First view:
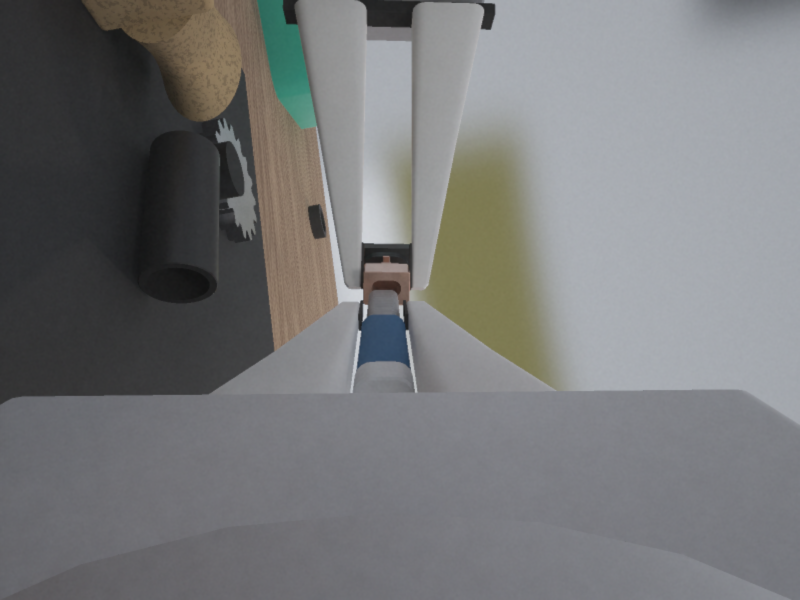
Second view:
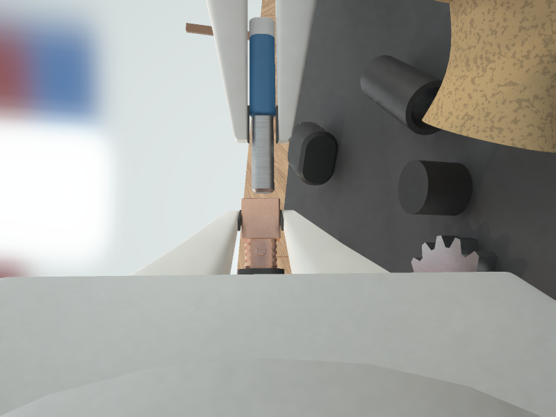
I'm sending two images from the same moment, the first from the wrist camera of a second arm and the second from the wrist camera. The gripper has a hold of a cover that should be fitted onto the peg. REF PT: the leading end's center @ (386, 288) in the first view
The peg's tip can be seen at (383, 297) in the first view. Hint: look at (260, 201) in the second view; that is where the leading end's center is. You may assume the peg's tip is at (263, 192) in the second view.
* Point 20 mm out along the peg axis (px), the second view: (263, 234)
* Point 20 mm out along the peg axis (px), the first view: (383, 285)
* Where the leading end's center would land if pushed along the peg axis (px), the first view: (386, 291)
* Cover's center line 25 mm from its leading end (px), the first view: (385, 275)
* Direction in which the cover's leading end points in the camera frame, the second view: [-0.01, -0.98, 0.22]
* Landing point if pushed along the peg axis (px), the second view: (260, 191)
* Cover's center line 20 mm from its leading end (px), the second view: (260, 243)
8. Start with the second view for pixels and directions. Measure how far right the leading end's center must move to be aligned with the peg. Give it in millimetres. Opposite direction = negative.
+1.2
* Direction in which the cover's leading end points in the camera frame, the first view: [0.02, 0.24, -0.97]
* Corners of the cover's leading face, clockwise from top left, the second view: (241, 198), (280, 197), (278, 204), (242, 204)
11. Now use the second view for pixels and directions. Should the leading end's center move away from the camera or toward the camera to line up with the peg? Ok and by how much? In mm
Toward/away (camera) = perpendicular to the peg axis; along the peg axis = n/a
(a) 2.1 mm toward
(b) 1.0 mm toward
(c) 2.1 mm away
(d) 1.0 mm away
c
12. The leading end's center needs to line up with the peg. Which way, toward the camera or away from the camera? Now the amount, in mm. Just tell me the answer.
Away, 2.1 mm
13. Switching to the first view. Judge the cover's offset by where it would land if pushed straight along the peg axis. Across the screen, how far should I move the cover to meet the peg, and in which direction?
1.2 mm to the left
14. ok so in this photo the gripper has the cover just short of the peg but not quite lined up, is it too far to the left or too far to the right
too far to the right
